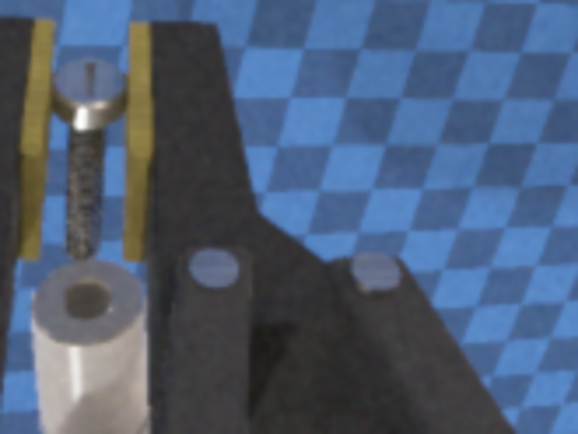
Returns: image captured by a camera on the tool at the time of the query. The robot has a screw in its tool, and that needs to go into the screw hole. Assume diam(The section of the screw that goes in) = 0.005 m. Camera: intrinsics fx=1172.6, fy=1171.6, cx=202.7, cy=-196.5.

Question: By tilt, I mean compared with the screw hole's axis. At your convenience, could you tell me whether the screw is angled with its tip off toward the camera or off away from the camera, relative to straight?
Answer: Away
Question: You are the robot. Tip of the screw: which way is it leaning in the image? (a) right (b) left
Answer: b
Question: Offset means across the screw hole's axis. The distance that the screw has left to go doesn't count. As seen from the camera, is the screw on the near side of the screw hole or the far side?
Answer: far
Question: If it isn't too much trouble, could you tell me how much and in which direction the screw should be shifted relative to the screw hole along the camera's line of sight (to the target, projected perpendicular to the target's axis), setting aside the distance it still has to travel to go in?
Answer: 7.2 mm toward the camera
